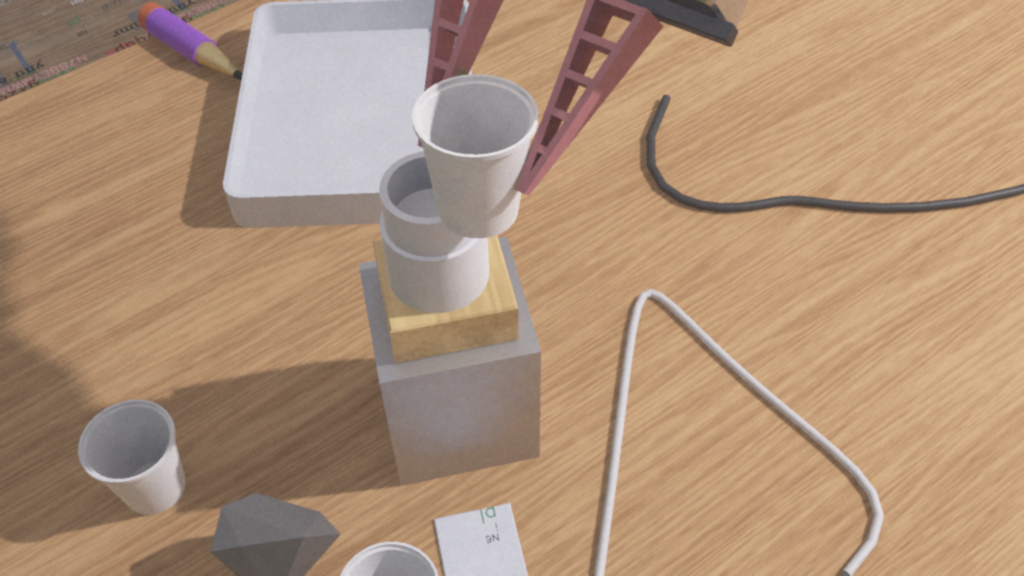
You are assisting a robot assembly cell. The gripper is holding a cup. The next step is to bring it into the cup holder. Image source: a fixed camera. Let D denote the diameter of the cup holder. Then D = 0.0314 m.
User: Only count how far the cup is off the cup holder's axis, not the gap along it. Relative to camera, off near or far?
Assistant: Near
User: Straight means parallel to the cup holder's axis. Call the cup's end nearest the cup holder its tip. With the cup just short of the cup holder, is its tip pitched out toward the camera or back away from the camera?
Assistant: Out toward the camera
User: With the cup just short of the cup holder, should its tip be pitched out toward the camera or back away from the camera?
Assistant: Back away from the camera
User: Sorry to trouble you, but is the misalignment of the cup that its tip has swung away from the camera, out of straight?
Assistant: No
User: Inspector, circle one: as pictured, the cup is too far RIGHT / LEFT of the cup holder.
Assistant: Right
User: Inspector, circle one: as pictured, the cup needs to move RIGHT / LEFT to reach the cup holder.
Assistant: Left
